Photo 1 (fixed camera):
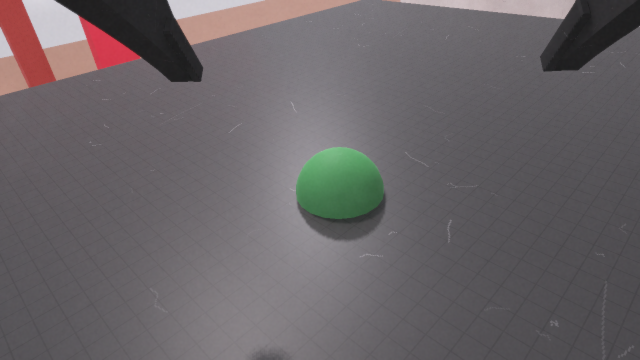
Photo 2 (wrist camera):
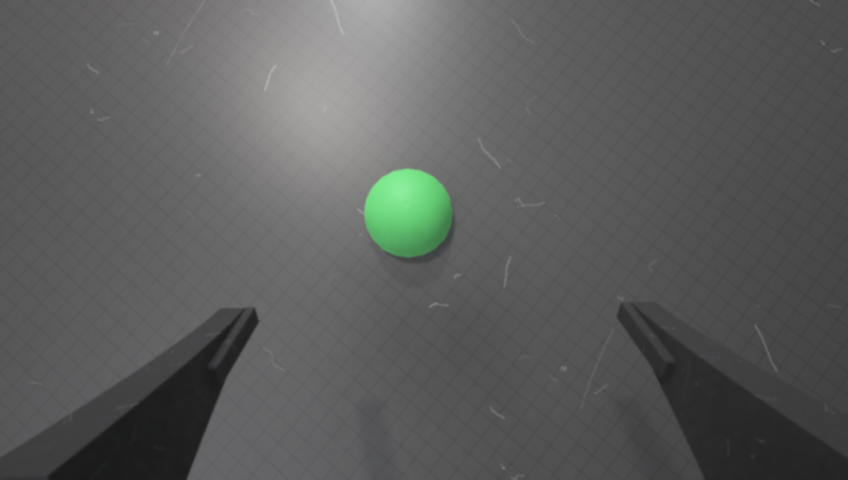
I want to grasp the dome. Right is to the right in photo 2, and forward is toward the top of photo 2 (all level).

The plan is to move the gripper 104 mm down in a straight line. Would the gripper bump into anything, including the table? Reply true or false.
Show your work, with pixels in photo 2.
Path of the gripper's tip: (437, 311) to (432, 298)
Height above the table: 73 mm to -32 mm
After 72 mm, a finger hits the table at (543, 303).
Answer: true
